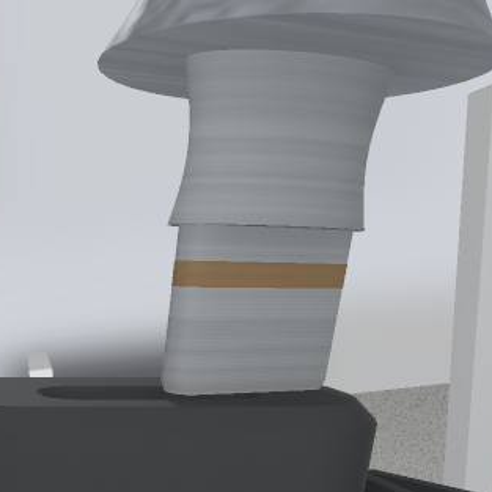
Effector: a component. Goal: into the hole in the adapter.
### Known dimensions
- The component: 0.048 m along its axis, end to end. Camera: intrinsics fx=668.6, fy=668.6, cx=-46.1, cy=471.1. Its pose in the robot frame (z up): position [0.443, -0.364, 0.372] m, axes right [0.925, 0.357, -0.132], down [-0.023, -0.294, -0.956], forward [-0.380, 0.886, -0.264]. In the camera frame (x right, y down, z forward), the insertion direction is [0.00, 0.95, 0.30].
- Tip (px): (243, 389)
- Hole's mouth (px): (146, 392)
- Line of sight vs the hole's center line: 80°
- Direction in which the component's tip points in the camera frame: [-0.02, 0.95, 0.30]
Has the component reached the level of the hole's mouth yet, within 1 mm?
Yes
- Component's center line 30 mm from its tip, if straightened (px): (289, 37)
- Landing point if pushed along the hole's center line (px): (243, 392)
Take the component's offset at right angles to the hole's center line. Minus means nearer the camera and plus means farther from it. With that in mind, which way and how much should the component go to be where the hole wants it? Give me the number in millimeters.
-3.5 mm
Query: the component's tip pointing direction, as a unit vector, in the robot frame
[-0.16, -0.02, -0.99]
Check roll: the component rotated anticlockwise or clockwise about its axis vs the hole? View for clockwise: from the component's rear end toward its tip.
Anticlockwise
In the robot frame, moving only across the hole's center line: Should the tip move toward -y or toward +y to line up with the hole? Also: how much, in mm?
-y, 3.6 mm
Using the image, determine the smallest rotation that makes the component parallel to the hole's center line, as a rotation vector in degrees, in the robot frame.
[0, -1, 0]
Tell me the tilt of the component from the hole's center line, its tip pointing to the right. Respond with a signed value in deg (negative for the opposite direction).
-1
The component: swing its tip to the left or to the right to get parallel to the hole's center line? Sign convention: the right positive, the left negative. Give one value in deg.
1
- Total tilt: 1°
